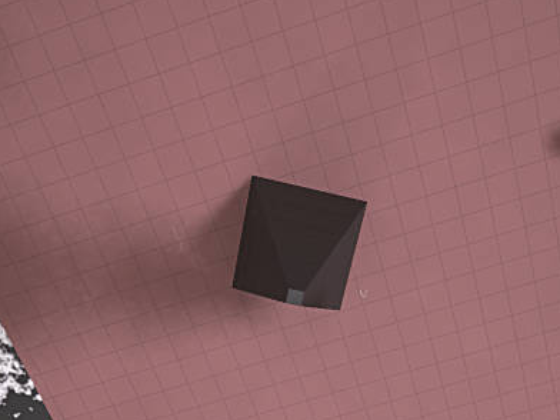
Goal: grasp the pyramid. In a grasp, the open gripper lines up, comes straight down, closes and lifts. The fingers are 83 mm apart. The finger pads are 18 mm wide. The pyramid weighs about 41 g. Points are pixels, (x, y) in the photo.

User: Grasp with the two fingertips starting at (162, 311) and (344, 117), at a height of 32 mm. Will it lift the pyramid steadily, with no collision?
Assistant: No
